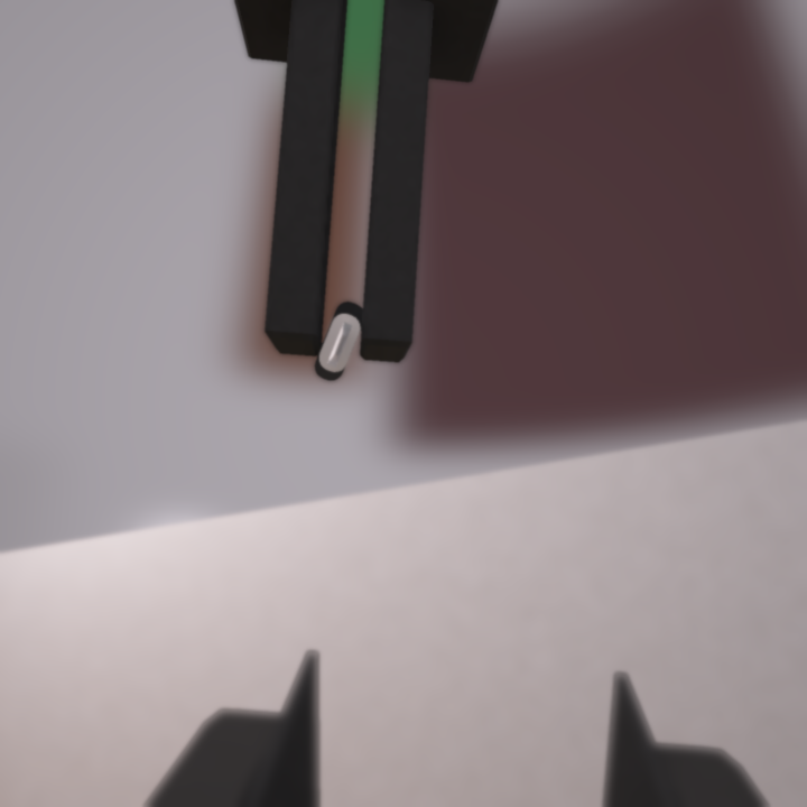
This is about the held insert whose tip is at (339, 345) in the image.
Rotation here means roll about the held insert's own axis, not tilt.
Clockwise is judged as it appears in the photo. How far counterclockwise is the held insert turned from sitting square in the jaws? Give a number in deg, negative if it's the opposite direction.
-18

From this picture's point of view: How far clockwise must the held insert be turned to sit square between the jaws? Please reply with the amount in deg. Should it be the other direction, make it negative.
-18
